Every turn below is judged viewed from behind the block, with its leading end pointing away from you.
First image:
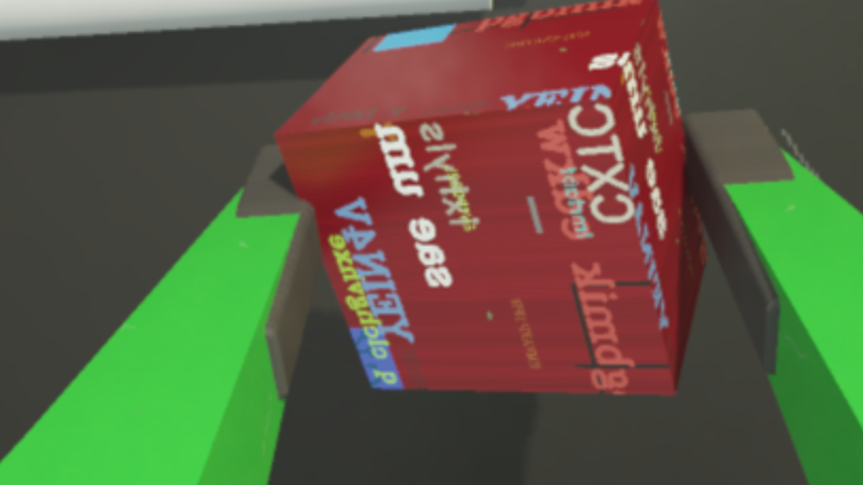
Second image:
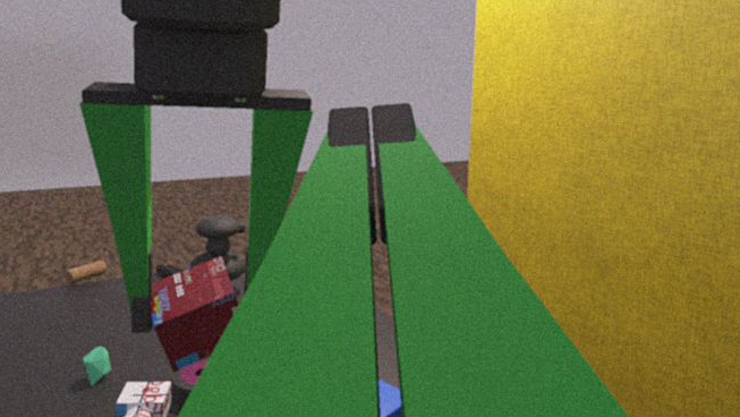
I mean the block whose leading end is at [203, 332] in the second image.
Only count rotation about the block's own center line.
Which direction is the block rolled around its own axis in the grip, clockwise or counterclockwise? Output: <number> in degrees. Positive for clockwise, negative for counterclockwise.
18.8
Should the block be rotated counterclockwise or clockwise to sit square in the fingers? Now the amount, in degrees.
18.8 degrees counterclockwise
